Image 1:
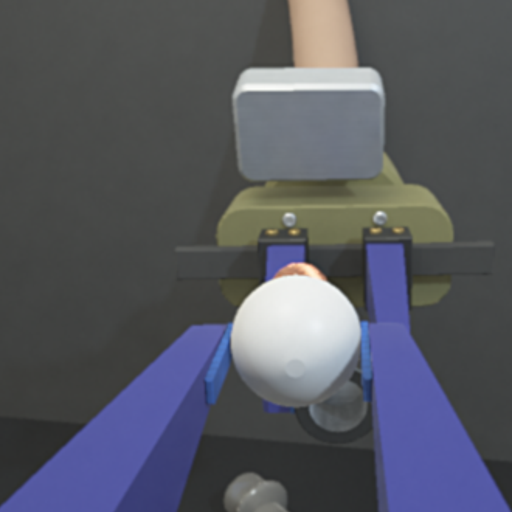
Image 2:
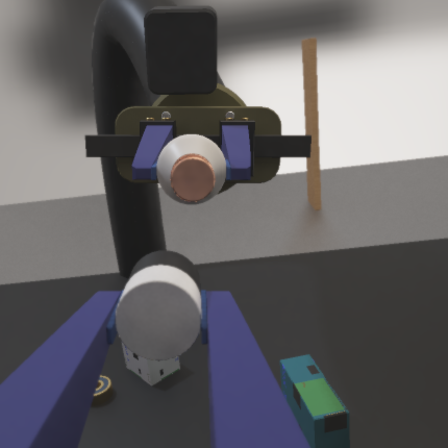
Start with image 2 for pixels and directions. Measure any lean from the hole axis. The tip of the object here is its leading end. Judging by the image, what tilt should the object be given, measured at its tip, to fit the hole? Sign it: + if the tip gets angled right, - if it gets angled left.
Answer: -1.6°
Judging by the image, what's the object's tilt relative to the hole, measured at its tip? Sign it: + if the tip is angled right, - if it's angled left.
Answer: 1.6°
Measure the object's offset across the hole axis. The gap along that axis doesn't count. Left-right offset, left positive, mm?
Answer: -7.4 mm
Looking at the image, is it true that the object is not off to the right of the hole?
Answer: No
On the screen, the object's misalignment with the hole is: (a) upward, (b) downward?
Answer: (a) upward
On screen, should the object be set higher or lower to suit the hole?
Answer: lower
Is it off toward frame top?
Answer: Yes
